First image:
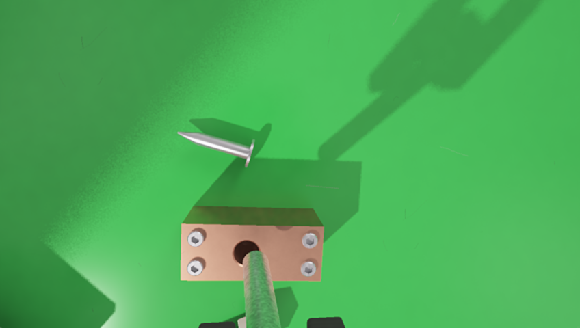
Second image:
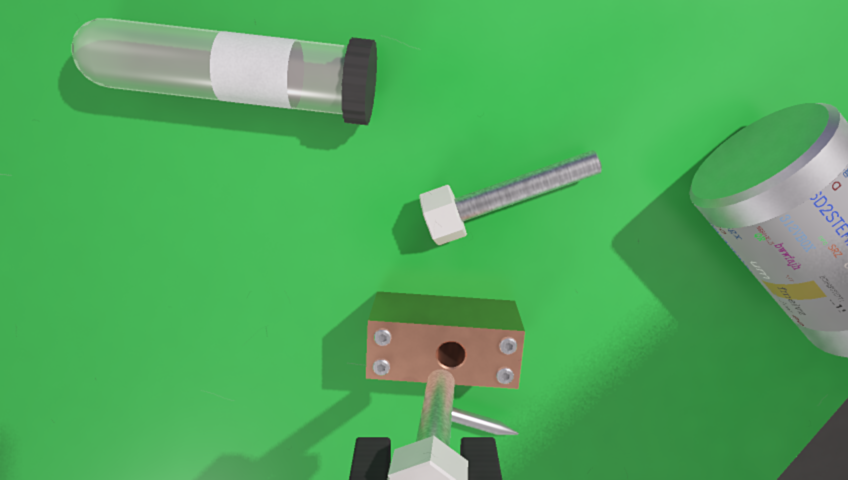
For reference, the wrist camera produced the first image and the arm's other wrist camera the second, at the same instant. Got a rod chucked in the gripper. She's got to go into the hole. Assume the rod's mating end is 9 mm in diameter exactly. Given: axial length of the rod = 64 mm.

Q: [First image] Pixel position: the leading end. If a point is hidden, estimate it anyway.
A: (255, 261)
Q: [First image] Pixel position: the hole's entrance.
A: (246, 253)
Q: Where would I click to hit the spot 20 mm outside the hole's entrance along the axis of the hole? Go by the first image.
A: (245, 274)
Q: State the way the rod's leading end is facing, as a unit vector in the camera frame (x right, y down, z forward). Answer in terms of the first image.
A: [-0.15, -0.22, 0.96]
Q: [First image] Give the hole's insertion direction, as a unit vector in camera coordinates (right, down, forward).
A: [-0.09, -0.13, 0.99]
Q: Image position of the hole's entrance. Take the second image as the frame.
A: (451, 355)
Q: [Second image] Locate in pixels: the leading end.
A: (441, 381)
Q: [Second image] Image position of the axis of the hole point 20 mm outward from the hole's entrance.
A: (452, 384)
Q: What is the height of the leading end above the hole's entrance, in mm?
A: 14.3 mm
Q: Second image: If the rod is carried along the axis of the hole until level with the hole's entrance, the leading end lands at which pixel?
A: (441, 360)
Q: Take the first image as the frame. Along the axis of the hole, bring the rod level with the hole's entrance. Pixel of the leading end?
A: (255, 247)
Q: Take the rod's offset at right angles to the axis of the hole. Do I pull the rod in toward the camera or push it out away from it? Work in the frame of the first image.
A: Push it out away from the camera, 2.4 mm.
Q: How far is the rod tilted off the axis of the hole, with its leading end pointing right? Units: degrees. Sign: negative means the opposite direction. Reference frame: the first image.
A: -3
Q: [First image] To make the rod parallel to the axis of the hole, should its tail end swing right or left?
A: Left
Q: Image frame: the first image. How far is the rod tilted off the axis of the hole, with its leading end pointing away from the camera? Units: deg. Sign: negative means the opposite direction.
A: -5
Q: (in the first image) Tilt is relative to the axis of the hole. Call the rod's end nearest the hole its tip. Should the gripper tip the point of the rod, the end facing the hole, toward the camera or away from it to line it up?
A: Away from it
